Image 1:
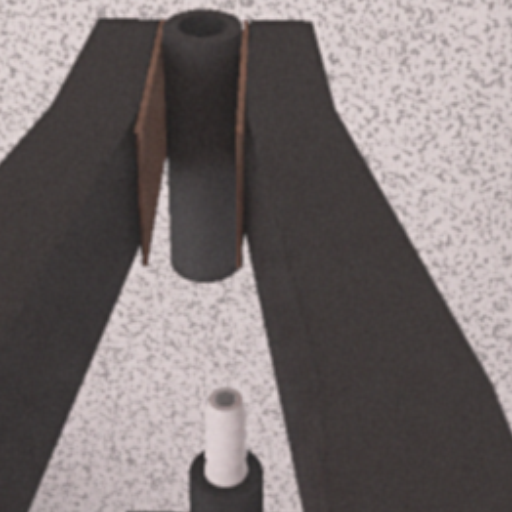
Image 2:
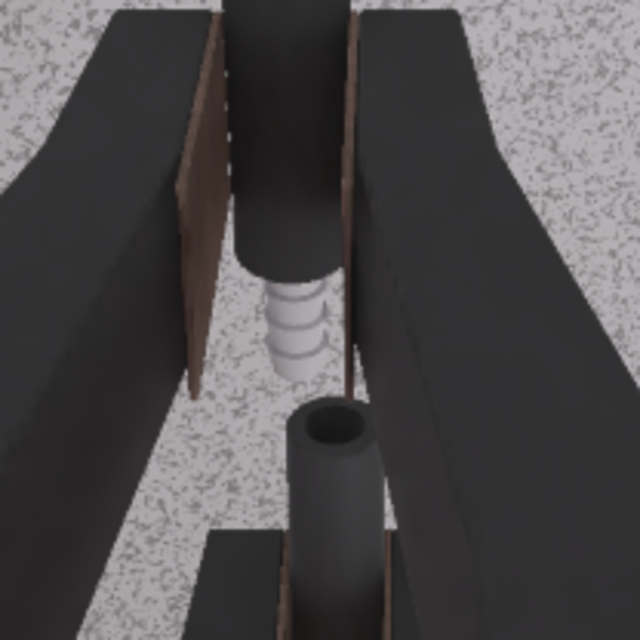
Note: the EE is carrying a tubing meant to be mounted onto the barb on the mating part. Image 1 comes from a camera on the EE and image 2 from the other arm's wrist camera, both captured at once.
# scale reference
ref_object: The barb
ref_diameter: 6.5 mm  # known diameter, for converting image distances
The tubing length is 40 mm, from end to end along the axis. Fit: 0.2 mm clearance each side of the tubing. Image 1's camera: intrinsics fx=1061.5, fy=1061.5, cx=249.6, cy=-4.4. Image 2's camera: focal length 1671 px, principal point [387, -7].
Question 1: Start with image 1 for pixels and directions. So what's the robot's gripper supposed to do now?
Swing the tubing's tail end 3 deg farther from the camera, pivoting on its leading end. Move the tubing 3 mm right and 11 mm closer to the camera. Then push it straight on.
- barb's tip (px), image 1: [225, 398]
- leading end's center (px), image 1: [206, 261]
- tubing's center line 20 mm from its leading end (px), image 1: [204, 149]
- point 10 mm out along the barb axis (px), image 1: [224, 345]
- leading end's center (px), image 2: [334, 424]
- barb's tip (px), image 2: [297, 364]
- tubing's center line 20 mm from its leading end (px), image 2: [336, 563]
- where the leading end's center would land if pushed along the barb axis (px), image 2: [332, 301]
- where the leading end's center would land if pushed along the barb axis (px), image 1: [207, 350]
